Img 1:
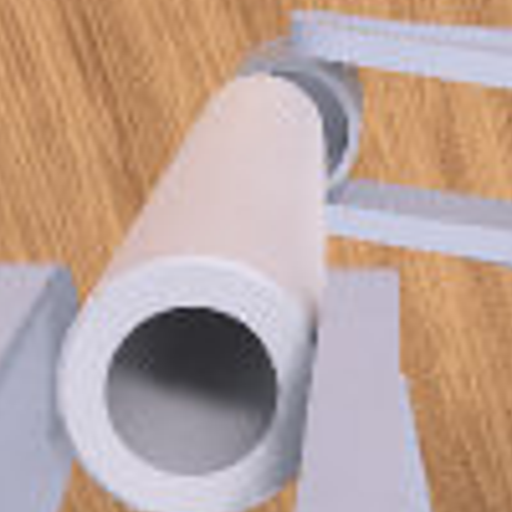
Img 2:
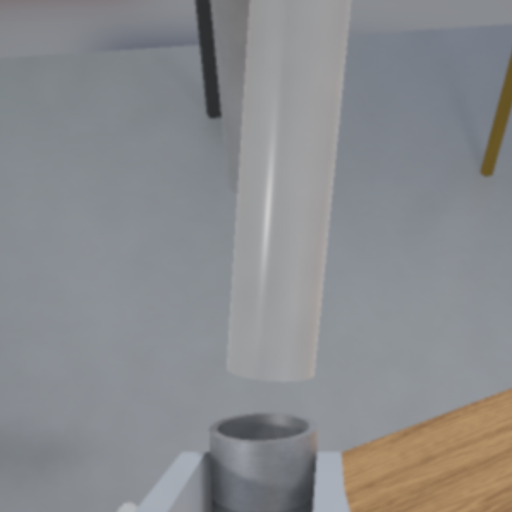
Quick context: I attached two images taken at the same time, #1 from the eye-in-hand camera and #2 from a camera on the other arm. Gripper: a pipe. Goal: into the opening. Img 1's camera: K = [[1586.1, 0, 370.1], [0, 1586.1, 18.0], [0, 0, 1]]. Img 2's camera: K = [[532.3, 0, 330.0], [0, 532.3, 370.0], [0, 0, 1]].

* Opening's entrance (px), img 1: (285, 132)
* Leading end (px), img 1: (260, 137)
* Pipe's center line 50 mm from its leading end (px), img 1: (243, 199)
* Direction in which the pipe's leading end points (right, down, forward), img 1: [-0.03, -0.06, 1.00]
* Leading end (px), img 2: (270, 370)
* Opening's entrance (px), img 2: (264, 426)
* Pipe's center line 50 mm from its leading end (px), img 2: (291, 113)
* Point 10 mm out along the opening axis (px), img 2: (262, 379)
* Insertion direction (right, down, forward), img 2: [0.00, 0.98, 0.18]
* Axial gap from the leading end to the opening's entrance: 1.11 cm
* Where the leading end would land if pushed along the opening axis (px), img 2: (271, 422)
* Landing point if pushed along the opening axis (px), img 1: (266, 120)

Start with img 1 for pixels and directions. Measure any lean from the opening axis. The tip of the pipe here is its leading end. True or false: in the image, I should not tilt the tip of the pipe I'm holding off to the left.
True

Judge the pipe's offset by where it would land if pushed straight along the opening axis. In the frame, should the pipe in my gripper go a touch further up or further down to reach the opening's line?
down

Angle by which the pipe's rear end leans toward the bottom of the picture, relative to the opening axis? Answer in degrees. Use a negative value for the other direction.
-5

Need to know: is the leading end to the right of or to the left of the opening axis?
Left
